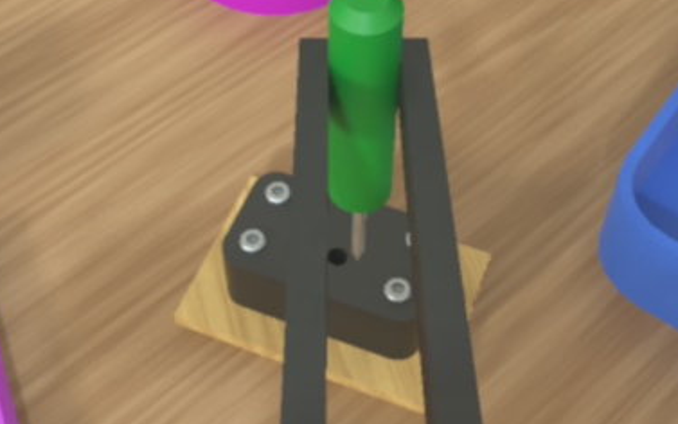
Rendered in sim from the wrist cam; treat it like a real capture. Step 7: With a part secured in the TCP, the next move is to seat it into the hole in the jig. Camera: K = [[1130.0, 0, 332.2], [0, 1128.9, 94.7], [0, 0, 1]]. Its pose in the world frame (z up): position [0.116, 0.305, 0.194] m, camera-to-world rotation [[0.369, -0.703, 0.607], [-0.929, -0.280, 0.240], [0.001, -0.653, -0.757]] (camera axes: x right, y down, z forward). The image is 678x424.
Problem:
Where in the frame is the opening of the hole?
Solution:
(337, 256)
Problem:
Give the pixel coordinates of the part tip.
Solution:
(357, 259)
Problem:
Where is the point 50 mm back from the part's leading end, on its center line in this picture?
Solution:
(364, 64)
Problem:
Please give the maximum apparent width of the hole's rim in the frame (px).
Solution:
21 px
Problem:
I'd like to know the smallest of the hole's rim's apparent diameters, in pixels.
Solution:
18 px
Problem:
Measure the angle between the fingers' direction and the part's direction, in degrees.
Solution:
74 deg
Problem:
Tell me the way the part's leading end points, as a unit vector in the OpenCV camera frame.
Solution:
[0.00, 0.66, 0.75]
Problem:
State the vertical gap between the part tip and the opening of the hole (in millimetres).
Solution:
10 mm
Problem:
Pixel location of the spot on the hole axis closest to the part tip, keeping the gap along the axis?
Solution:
(337, 226)
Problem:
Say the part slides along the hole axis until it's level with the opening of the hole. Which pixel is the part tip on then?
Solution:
(356, 288)
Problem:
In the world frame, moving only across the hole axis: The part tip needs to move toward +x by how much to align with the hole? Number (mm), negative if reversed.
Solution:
5
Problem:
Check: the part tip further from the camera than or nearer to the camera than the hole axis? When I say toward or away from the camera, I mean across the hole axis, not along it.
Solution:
Nearer
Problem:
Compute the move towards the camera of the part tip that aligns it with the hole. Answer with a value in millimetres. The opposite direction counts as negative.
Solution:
-7
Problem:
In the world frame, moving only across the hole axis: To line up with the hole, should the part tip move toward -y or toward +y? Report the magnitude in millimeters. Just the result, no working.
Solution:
+y, 6 mm
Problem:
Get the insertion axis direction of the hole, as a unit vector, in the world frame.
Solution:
[0.00, 0.00, -1.00]
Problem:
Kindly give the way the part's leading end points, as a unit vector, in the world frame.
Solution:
[0.00, 0.00, -1.00]
